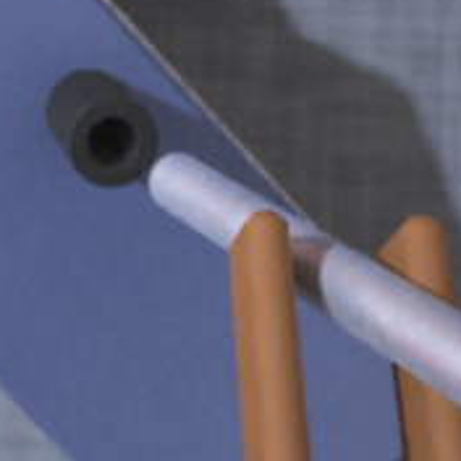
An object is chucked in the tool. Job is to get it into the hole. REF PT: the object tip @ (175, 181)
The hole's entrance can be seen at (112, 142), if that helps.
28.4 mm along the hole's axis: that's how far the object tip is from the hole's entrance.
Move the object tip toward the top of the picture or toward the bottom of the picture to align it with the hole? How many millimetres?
3.7 mm down
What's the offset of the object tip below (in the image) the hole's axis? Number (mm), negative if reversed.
-3.7
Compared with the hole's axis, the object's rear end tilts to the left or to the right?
right
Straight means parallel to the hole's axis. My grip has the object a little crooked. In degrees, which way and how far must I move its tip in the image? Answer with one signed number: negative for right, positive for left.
-13°
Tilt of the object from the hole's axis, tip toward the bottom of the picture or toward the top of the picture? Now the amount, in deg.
1° up
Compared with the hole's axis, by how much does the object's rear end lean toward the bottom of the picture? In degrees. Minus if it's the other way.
1
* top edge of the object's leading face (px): (176, 152)
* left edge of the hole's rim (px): (88, 143)
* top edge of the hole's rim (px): (113, 118)
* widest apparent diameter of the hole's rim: 50 px
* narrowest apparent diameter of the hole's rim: 48 px
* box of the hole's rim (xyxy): [88, 118, 137, 167]
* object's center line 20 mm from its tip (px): (290, 252)
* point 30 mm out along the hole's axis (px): (177, 225)
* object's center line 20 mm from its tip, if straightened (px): (236, 251)
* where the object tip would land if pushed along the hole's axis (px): (114, 110)
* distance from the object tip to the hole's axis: 3.7 mm
